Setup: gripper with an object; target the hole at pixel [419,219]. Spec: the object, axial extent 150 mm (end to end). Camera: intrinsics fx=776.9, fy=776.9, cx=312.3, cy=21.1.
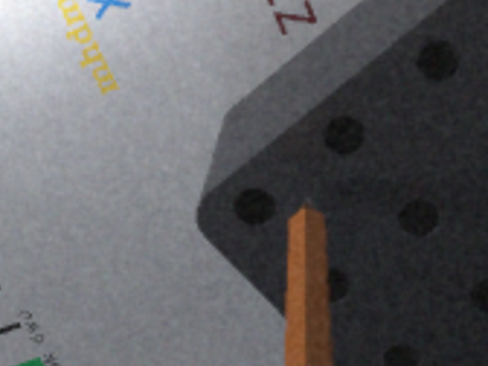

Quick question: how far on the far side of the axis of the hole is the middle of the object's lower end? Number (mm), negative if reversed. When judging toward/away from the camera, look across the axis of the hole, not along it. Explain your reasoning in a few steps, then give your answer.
Leading end at (307, 200), hole at (419, 219)
Gap along the axis ≈ 7.3 mm
Pushed straight in, it lands at (307, 187)
Its miss has a component of 47.7 px towards the camera
Scale that way ≈ 3.49 px/mm
Offset = 47.7 / 3.49 = 13.7 mm
So: -13.7

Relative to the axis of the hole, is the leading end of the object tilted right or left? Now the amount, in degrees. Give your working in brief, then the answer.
Leading end at (307, 200)
50 mm back along its center line: (308, 324)
If it were straight, that would be at (307, 324)
The difference has a component of 1.4 px right
At about 5.3 px/mm, that's 1.4 / 5.3 = 0.3 mm
Its rear end leans asin(0.3 / 50) = 0° that way
So: 0 deg
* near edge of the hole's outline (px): (417, 202)
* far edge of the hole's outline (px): (421, 237)
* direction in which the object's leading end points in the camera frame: [-0.01, -0.25, 0.97]
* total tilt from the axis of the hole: 0 deg
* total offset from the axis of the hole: 30.8 mm
